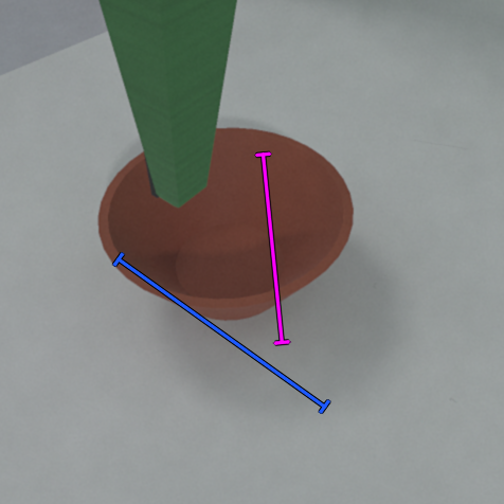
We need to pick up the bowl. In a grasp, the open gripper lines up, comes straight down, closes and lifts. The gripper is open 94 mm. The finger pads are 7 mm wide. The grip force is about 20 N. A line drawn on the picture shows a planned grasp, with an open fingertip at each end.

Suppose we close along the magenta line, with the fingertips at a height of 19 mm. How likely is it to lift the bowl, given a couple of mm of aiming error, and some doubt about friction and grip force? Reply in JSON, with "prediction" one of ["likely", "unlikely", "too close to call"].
{"prediction": "likely"}
